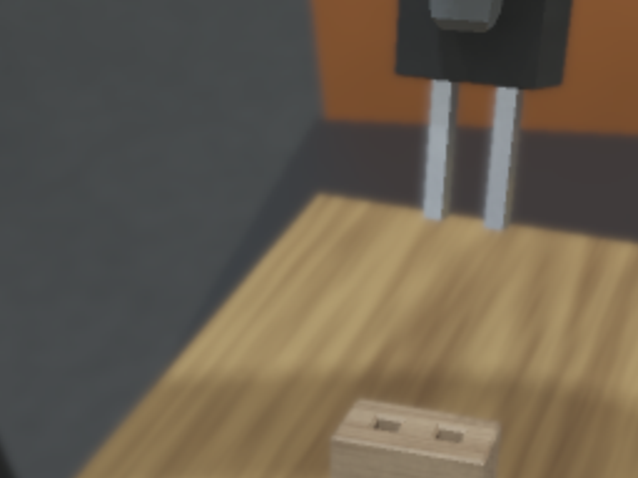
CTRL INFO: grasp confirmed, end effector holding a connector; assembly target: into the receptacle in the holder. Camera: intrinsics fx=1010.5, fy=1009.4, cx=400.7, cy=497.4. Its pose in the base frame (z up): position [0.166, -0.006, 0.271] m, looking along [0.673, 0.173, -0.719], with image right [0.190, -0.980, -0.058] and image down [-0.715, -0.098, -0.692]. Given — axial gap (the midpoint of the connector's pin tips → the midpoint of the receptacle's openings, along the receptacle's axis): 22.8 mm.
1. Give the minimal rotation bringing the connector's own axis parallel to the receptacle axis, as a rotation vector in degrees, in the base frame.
[0, -5, 0]
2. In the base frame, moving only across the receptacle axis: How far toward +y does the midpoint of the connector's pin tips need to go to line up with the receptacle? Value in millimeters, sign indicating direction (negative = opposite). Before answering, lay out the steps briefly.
Move to the right ≈ -4.3 mm, along [0.13, -0.99, -0.08]
Move away from the viewer ≈ -10.5 mm, along [0.96, 0.14, -0.24]
y: -4.3 × -0.99 + -10.5 × 0.14 = 2.8 mm
Answer: 2.8
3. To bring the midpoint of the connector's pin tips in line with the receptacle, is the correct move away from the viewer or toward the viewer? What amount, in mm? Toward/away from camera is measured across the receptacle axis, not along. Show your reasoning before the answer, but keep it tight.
Tip at (466, 222), receptacle at (417, 428)
Gap along the axis ≈ 22.8 mm
Pushed straight in, it lands at (453, 392)
Its miss has a component of 37.7 px away from the viewer
Scale that way ≈ 3.57 px/mm
Offset = 37.7 / 3.57 = 10.6 mm
Answer: toward, 10.6 mm
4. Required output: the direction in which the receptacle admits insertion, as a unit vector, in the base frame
[-0.25, 0.05, -0.97]
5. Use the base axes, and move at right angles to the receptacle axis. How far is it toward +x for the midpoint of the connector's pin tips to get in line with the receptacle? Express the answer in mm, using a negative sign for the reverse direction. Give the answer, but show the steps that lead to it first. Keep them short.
Move to the right ≈ -4.3 mm, along [0.13, -0.99, -0.08]
Move away from the viewer ≈ -10.5 mm, along [0.96, 0.14, -0.24]
x: -4.3 × 0.13 + -10.5 × 0.96 = -10.6 mm
Answer: -10.6
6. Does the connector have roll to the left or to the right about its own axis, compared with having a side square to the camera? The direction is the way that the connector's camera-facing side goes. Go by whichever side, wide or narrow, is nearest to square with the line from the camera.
left
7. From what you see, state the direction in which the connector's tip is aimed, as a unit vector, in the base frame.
[-0.34, 0.05, -0.94]
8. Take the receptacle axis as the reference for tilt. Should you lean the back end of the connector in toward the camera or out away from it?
toward
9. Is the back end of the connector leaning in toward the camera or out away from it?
away
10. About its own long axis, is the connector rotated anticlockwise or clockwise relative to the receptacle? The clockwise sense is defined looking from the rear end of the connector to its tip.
clockwise
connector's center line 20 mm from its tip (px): (482, 41)
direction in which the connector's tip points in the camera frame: [-0.06, 0.89, 0.45]
